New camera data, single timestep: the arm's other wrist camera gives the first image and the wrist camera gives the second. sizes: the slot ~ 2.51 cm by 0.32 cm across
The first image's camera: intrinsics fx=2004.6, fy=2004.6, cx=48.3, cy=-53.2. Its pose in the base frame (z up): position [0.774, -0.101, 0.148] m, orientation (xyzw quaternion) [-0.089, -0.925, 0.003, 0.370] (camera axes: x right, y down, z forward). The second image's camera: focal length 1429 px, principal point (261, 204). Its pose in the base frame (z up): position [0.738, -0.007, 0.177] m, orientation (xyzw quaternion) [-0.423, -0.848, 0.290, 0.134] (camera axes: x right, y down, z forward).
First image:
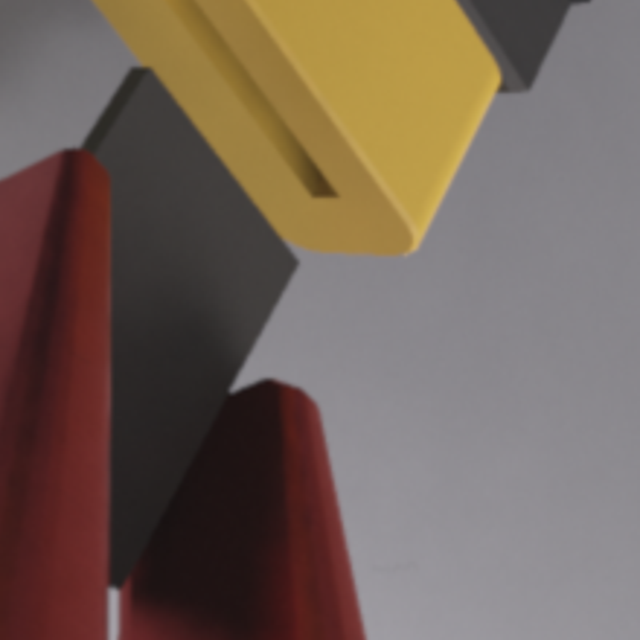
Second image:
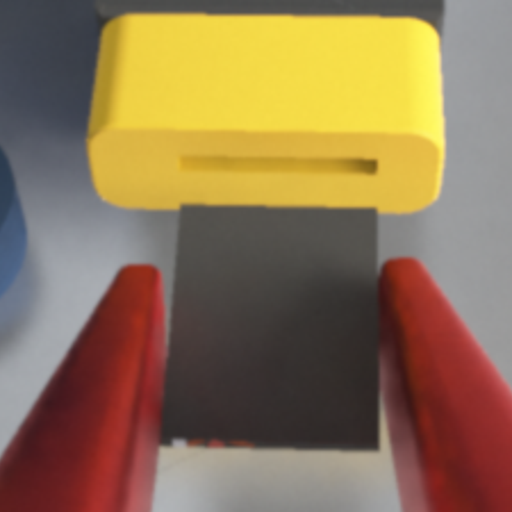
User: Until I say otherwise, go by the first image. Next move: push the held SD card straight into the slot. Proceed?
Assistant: Yes. It's lined up and straight, so guide it straight in.
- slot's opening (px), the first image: (253, 99)
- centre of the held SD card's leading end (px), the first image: (219, 165)
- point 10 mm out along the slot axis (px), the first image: (199, 190)
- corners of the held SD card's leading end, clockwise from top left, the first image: (132, 65), (151, 64), (301, 261), (281, 259)
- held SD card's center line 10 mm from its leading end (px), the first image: (162, 261)
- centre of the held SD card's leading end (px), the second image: (278, 209)
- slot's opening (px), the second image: (277, 165)
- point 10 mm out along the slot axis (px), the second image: (274, 229)
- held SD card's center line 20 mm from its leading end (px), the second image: (273, 350)
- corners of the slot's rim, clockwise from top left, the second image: (176, 155), (378, 158), (376, 174), (178, 171)
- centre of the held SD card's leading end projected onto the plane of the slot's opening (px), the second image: (280, 165)
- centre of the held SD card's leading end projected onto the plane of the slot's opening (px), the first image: (255, 102)
